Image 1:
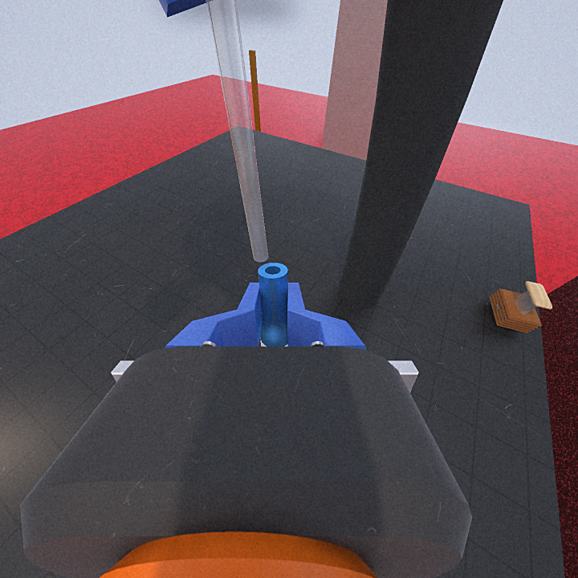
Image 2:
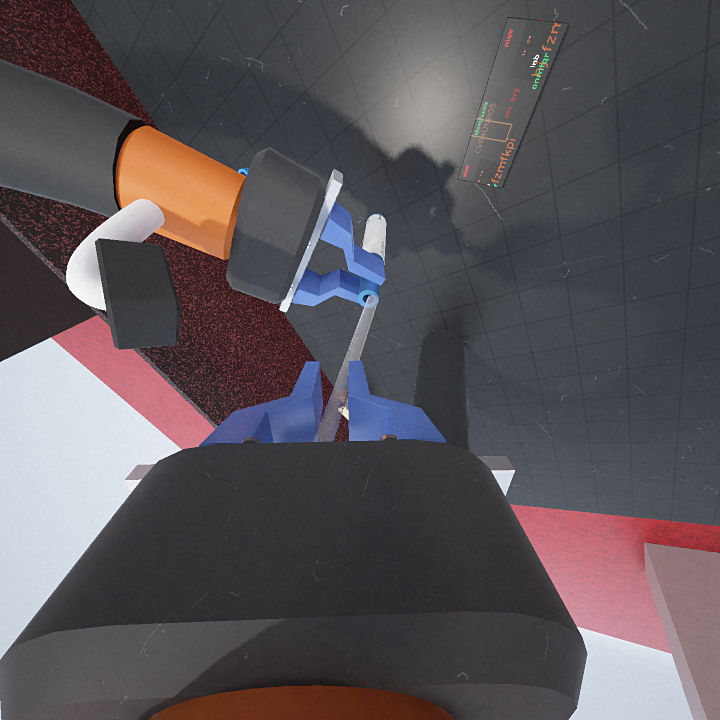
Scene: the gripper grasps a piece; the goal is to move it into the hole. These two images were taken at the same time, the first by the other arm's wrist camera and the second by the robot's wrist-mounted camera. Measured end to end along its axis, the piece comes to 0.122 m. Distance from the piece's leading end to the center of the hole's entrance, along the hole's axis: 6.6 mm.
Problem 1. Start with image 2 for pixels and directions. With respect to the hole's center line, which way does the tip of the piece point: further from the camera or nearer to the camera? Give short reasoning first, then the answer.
If it were straight, the piece would be seen about 36° from end-on
It's seen about 31° from end-on
Its back end leans 36 - 31 = 5° nearer to the camera, so its tip points further from the camera
So: further
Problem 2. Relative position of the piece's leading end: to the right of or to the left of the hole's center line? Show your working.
Tip at (372, 299), hole at (368, 299)
Gap along the axis ≈ 6.6 mm
Pushed straight in, it lands at (373, 294)
Its miss has a component of 4.6 px to the right
Scale that way ≈ 1.44 px/mm
Offset = 4.6 / 1.44 = 3.2 mm
So: right
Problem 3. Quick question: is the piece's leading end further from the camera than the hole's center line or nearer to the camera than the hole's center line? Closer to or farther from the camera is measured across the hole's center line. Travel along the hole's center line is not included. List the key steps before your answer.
Image 2: tip at (372, 299), hole at (368, 299)
Image 1: tip at (261, 257), hole at (272, 270)
Let g be the gap along the axis, d the offset away from image 2's camera, and s the offset to the right in image 2
s ≈ 3.2 mm
In image 2 it looks 0.1 mm out along the axis: 0.58 g + 0.81 d - 0.01 s = 0.1
In image 1 it looks 6.4 mm out along the axis: 0.85 g + 0.18 d + 0.49 s = 6.4
Solving: g = 6.7 mm, d = -4.6 mm
So: nearer
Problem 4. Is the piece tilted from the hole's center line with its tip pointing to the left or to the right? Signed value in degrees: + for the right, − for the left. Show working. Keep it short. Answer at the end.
Tip at (372, 299)
50 mm back along its center line: (356, 345)
If it were straight, that would be at (368, 353)
The difference has a component of 11.8 px to the left
At about 1.83 px/mm, that's 11.8 / 1.83 = 6.4 mm
Its back end leans asin(6.4 / 50) = 7° that way, so its tip points to the right
So: +7
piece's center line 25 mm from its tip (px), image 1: (253, 208)
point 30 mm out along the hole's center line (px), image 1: (269, 209)
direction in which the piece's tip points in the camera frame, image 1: [0.03, 0.70, 0.71]
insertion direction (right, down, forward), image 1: [0.00, 0.80, 0.59]
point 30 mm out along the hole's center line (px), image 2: (365, 327)
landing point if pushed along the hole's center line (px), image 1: (262, 269)
